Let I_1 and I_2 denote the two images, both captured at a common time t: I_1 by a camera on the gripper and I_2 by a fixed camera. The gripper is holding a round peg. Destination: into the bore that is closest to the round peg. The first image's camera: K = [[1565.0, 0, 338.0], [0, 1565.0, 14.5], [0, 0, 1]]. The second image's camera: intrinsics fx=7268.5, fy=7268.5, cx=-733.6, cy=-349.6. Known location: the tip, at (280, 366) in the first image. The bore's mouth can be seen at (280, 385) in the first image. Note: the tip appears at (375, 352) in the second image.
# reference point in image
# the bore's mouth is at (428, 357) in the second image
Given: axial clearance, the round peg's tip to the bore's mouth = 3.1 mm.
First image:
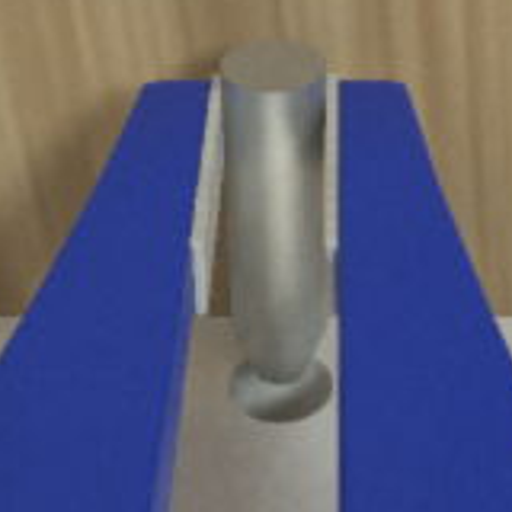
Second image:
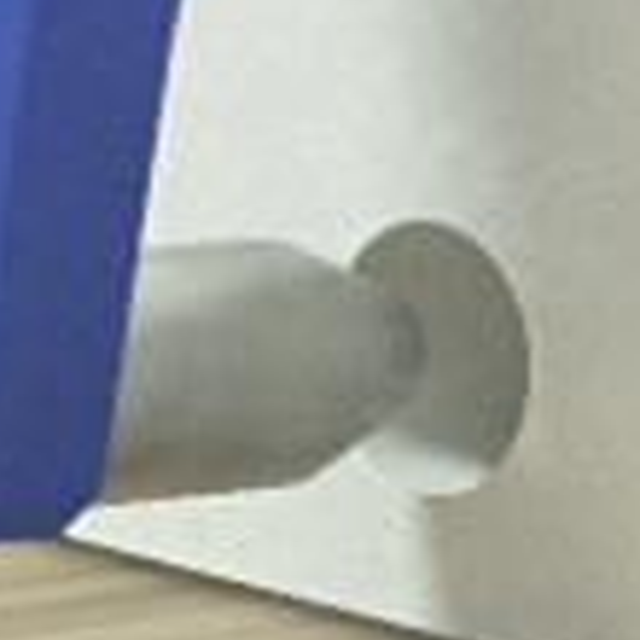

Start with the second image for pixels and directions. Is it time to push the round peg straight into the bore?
Yes. It's lined up and straight, so slide it straight in.

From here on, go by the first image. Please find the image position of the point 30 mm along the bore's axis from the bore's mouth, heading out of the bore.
(275, 159)

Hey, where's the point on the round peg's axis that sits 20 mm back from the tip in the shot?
(276, 216)

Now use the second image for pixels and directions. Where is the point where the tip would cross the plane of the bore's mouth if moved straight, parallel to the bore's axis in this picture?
(428, 347)

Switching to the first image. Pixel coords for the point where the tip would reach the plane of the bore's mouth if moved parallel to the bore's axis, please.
(280, 388)
